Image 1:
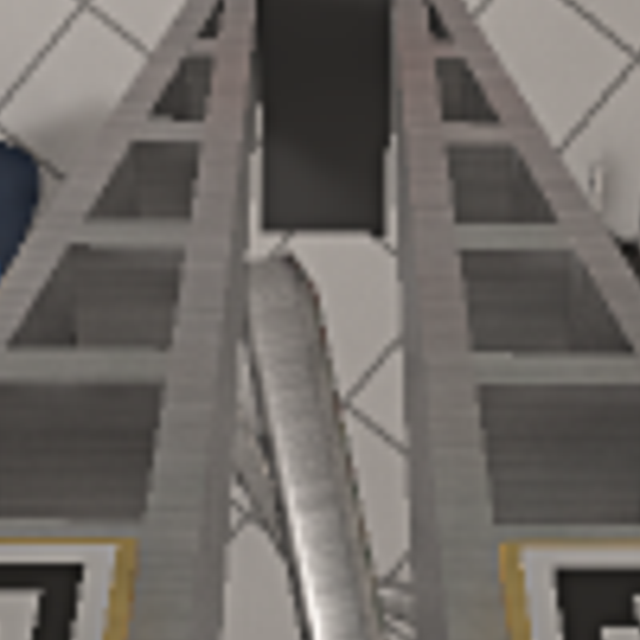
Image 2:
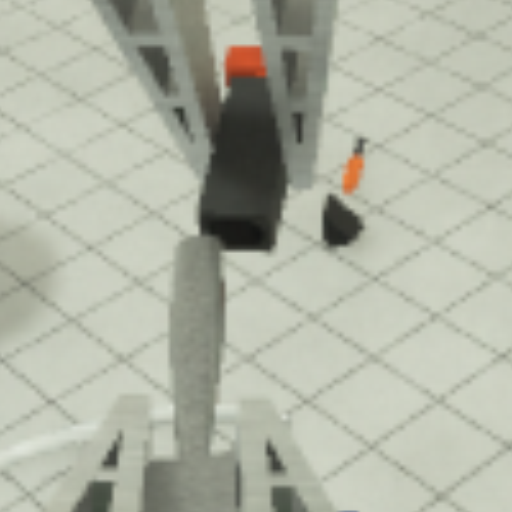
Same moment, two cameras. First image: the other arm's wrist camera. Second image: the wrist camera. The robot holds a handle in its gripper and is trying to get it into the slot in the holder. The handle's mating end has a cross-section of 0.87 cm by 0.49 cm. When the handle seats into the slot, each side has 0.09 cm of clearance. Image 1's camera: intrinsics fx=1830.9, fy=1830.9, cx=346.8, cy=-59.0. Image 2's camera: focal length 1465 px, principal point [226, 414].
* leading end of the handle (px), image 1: [268, 257]
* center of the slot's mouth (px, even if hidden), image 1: [322, 215]
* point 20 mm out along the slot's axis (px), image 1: [320, 383]
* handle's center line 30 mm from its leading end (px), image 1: [327, 549]
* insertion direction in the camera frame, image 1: [0.01, -0.96, -0.29]
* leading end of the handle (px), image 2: [198, 242]
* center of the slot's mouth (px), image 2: [235, 232]
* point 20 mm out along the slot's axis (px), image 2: [215, 318]
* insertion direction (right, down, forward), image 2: [0.17, -0.80, 0.57]
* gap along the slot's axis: 4 mm
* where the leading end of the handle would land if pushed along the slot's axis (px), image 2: [203, 225]
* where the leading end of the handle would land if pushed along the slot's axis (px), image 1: [268, 220]

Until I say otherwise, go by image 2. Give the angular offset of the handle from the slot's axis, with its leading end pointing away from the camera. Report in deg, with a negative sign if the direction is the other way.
31

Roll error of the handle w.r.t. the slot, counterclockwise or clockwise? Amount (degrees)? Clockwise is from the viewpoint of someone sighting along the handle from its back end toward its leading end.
Hard to tell from this view: somewhere between 8 deg clockwise and 29 deg counterclockwise. I'd look again from closer, or from another side.

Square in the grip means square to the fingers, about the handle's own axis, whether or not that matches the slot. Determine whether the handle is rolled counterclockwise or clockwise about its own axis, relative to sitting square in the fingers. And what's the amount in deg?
Hard to tell from this view: somewhere between 16 deg clockwise and 20 deg counterclockwise. A closer look or another angle would help.

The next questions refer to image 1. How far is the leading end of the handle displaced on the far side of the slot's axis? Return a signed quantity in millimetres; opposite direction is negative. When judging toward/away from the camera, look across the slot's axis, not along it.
-1

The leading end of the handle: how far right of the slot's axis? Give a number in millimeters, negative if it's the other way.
-6

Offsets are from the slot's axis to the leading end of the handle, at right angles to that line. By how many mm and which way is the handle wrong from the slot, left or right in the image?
6 mm left
